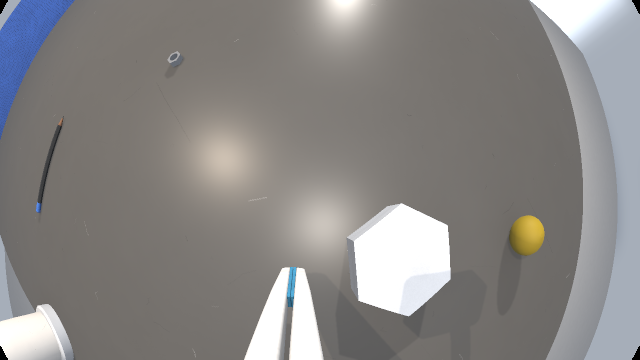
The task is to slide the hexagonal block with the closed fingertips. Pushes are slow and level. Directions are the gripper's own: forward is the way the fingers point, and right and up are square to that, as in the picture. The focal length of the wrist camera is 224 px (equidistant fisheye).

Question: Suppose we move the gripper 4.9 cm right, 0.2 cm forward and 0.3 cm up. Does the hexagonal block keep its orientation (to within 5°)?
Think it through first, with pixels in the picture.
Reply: The push goes from (293, 272) to (381, 263).
In the picture, it goes mostly right.
The center of mass is at (399, 259). Projected to the push's height, it's at (404, 261).
The push's line passes through the center of mass.
Pushing right, through the center of mass, slides it with almost no turn.
Answer: Yes.

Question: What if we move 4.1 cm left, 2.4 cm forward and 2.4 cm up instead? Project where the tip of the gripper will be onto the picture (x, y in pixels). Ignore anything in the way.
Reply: (229, 212)
